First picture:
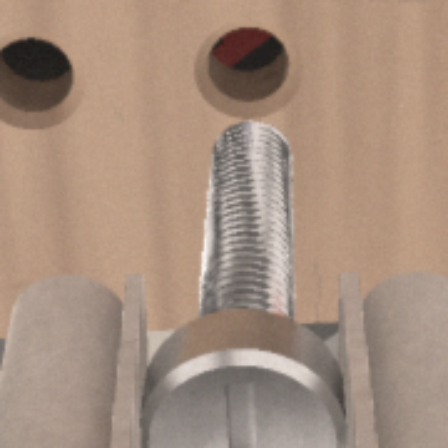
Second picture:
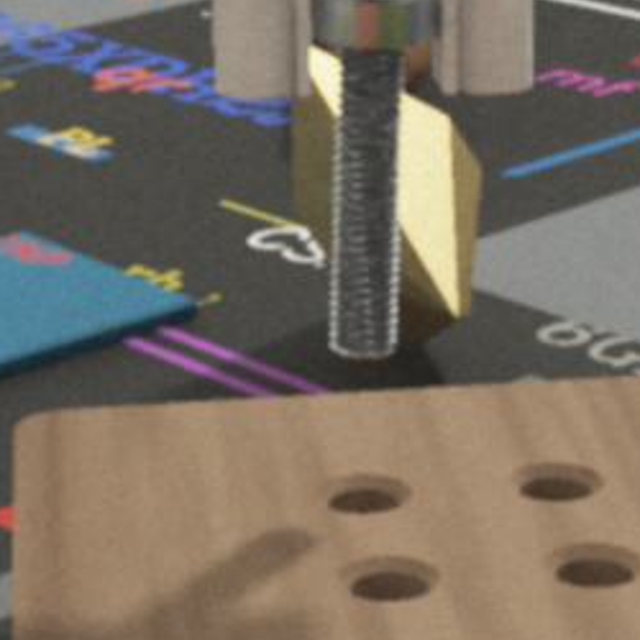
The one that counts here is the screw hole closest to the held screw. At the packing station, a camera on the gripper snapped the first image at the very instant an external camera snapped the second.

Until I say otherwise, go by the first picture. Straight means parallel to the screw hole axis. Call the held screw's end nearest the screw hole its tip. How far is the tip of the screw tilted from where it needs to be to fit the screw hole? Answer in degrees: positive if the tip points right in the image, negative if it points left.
+2.5°
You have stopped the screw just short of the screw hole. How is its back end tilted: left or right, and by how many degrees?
Left, 2.5°
